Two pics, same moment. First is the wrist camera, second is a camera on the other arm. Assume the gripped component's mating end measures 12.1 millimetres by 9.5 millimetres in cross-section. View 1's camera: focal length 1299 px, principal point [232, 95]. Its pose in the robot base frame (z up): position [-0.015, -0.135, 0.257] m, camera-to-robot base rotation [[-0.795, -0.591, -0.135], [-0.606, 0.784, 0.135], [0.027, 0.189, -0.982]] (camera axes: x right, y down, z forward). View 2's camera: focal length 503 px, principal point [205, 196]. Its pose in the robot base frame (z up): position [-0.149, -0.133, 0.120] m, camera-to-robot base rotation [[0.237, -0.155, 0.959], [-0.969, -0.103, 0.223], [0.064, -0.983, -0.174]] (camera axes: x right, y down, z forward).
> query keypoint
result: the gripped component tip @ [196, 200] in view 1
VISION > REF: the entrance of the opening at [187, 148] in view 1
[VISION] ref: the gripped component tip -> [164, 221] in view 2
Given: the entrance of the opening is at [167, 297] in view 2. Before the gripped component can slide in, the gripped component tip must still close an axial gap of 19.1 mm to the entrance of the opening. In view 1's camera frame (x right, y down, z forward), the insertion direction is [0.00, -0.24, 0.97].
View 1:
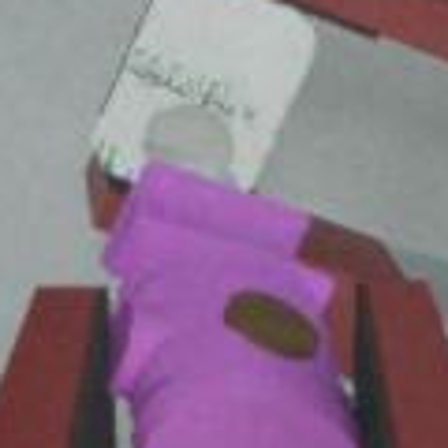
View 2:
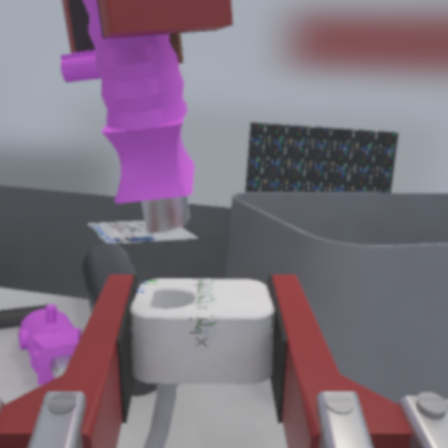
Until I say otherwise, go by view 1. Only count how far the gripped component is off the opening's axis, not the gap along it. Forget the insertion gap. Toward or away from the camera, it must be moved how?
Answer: Toward the camera

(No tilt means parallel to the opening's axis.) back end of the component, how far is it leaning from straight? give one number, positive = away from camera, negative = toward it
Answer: +10°

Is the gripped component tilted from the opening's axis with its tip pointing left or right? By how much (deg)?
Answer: 8 degrees left

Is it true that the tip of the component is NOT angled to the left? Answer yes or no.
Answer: no

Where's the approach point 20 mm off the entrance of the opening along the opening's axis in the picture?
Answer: [182, 193]

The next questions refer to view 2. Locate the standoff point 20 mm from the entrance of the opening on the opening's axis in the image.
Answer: [166, 215]

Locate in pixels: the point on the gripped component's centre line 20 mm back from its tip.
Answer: [150, 137]

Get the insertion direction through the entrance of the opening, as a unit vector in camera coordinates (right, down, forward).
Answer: [0.00, 0.98, 0.18]

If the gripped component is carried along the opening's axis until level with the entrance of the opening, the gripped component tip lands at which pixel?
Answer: [165, 300]

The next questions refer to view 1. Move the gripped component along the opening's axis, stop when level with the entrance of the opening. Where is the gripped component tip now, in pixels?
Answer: [199, 157]

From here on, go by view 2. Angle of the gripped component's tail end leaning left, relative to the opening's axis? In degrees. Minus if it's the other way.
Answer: +7
